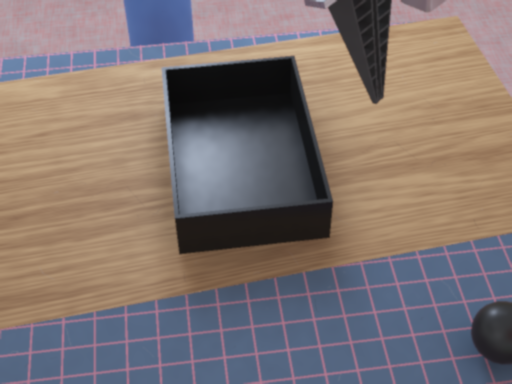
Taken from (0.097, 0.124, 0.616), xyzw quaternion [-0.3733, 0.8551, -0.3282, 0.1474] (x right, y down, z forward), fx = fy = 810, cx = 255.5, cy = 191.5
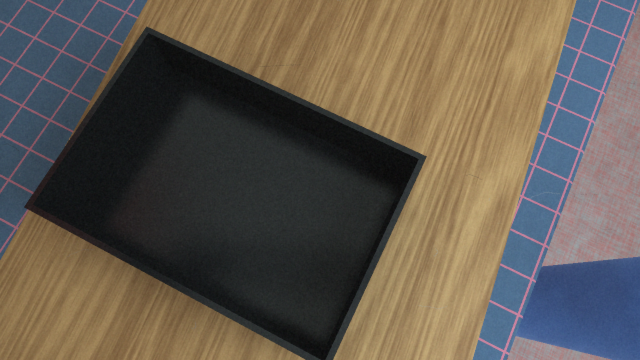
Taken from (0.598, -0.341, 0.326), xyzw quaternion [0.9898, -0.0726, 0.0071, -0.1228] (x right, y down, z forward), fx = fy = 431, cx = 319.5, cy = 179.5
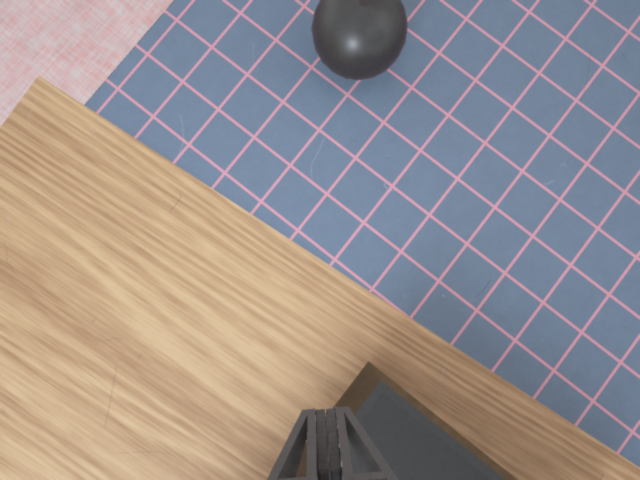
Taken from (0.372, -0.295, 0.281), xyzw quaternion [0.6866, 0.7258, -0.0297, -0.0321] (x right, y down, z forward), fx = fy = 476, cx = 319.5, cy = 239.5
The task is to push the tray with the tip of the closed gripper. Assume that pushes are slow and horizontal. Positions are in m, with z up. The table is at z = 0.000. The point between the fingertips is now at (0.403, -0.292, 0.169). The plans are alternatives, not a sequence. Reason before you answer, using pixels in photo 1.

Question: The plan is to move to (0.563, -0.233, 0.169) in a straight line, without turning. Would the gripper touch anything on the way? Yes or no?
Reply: Path of the gripper's tip: (378, 100) to (199, 43)
Height above the table: 0.169 m to 0.169 m
Nothing is in the way.
Answer: No

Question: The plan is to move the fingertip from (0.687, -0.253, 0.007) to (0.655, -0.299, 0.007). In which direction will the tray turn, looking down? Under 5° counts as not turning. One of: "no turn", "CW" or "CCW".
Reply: Center of mass: (241, 154)
Path: (150, 102) to (200, 97)
Looking along the push, its line passes 0.107 m left of the center of mass.
Pushing on the left turns it clockwise.
Answer: CW

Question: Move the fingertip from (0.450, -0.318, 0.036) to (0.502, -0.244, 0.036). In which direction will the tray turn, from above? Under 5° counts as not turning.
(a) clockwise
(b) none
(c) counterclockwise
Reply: Center of mass: (241, 154)
Path: (346, 166) to (255, 175)
Looking along the push, its line passes 0.050 m left of the center of mass.
Pushing on the left turns it clockwise.
Answer: a

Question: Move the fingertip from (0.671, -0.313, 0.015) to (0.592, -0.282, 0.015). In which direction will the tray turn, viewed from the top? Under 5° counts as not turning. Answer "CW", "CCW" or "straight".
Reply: Center of mass: (241, 154)
Path: (200, 79) to (225, 127)
The line of the push goes through the center of mass.
That leaves almost no lever to turn it.
Answer: straight

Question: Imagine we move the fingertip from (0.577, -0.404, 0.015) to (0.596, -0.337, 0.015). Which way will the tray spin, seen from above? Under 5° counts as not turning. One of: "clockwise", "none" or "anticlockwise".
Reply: Center of mass: (241, 154)
Path: (314, 82) to (260, 102)
Looking along the push, its line passes 0.065 m right of the center of mass.
Pushing on the right turns it counterclockwise.
Answer: anticlockwise
